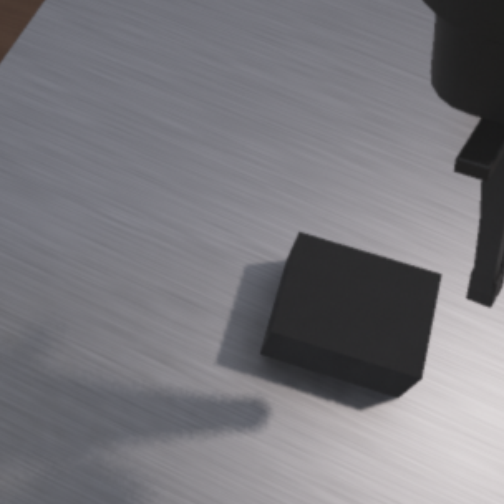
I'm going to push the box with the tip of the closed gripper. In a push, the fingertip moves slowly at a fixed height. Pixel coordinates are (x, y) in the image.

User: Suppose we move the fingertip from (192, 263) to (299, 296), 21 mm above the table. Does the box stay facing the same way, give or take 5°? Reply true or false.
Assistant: true
